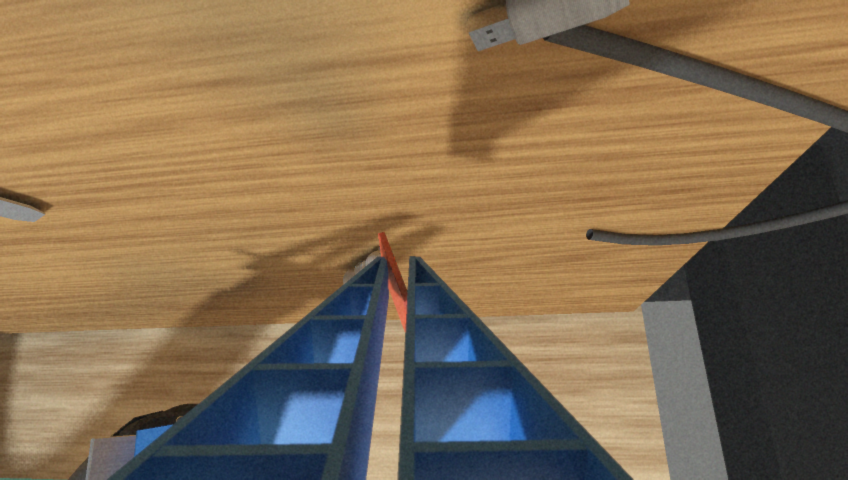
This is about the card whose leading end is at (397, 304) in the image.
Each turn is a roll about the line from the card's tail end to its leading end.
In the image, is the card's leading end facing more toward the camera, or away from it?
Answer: Away

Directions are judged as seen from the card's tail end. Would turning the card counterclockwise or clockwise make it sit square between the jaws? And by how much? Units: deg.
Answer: 19.9 deg clockwise

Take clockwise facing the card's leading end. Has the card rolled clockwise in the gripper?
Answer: Yes
